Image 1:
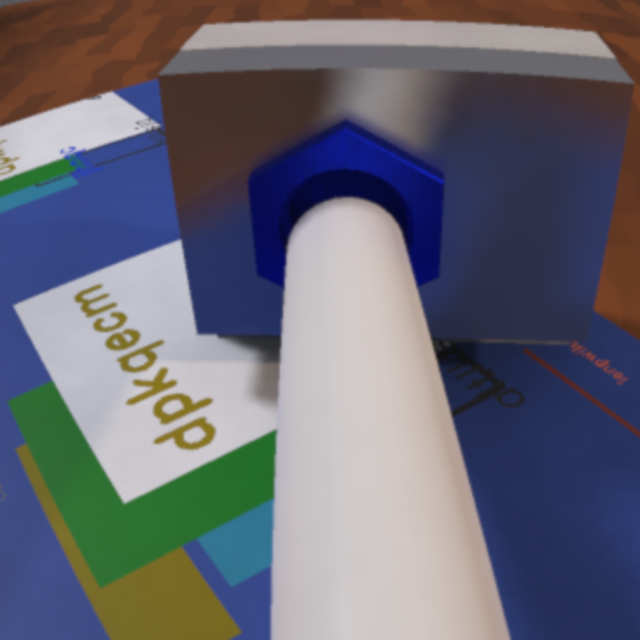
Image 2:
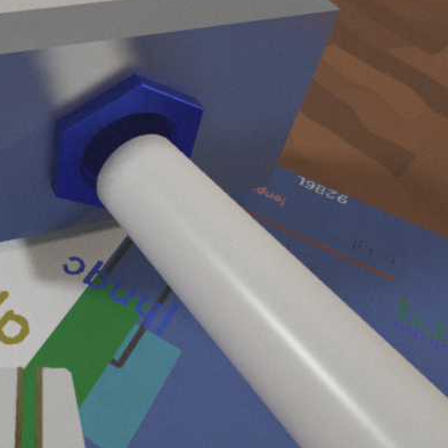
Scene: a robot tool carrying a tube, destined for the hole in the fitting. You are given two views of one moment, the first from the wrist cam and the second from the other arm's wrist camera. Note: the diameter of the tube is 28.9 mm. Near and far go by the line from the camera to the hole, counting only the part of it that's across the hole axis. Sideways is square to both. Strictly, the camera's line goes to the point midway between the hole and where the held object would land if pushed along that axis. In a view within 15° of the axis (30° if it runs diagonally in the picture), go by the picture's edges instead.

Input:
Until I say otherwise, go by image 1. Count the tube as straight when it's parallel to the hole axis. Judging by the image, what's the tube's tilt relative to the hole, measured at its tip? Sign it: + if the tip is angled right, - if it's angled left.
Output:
-5°

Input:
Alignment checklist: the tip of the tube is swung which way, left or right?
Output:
left

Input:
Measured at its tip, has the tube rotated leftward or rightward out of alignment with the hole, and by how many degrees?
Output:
Leftward, 5°

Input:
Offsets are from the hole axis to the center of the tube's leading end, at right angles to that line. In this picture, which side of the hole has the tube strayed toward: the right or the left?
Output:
It has strayed toward the right.

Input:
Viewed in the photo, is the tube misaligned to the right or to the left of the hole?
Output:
Right

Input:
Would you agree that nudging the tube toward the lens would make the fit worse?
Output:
No

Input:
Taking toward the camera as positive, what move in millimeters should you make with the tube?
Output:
2.7 mm

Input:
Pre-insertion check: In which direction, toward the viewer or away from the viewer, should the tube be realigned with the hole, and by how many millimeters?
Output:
Toward the viewer, 2.7 mm

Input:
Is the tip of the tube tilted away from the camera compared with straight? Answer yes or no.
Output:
yes
